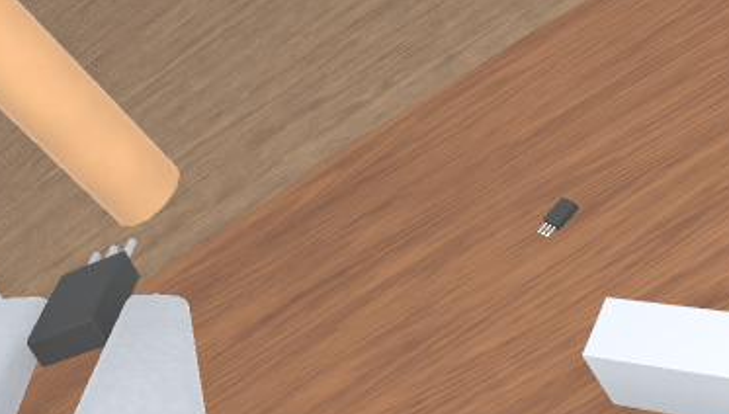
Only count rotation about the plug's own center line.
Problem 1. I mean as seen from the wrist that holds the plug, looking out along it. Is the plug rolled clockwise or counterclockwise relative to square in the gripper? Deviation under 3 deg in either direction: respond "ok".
Counterclockwise

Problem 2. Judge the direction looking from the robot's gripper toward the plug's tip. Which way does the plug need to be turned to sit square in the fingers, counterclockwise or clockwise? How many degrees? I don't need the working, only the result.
Clockwise, 21 deg
